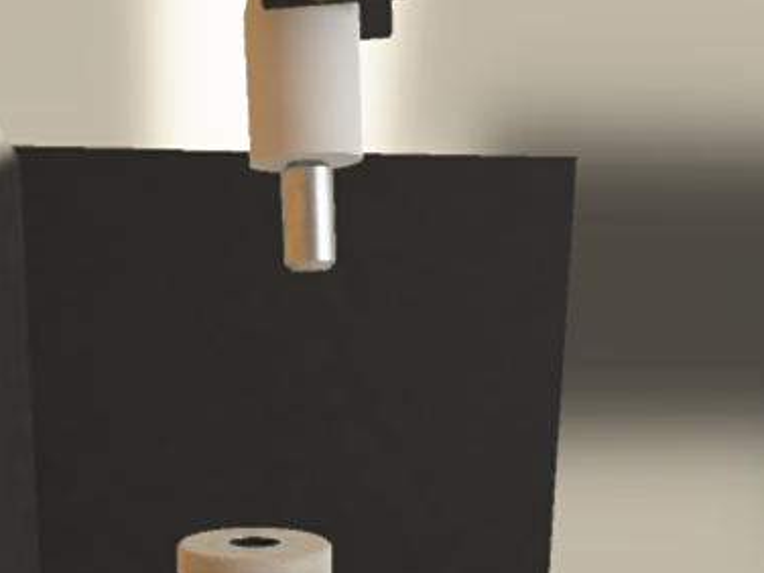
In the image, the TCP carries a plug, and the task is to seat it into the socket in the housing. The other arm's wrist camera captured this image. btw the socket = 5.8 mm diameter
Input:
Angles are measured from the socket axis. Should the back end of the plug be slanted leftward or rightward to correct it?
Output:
It should be slanted rightward.
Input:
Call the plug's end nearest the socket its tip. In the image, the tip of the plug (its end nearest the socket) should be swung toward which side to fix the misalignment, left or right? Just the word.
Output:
left
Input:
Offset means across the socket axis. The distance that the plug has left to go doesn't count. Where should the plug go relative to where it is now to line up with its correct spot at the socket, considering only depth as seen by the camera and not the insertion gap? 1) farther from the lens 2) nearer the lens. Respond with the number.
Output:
2
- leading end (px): (310, 270)
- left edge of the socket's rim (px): (228, 542)
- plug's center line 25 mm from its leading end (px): (300, 17)
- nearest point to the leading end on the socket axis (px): (254, 268)
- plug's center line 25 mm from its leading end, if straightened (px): (313, 17)
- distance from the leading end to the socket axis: 7 mm
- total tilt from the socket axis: 3°
